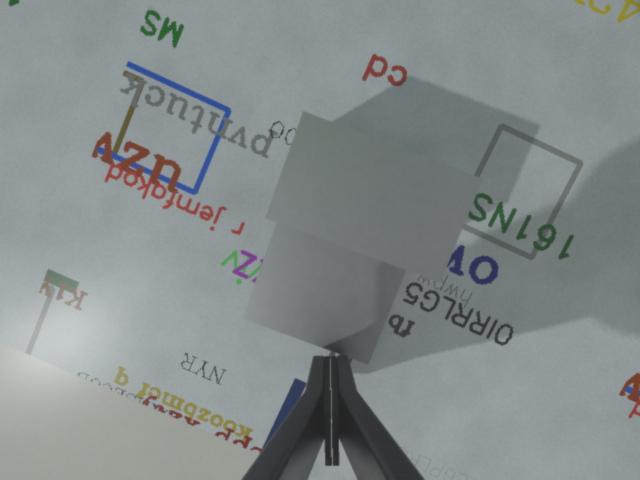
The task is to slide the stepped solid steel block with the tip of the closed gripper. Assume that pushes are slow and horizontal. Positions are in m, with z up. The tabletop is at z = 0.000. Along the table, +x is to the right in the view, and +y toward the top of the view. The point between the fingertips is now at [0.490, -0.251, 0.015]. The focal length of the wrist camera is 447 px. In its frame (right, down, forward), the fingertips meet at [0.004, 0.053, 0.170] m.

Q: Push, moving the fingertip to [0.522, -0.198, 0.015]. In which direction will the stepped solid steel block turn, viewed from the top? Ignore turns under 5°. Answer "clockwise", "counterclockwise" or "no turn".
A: counterclockwise
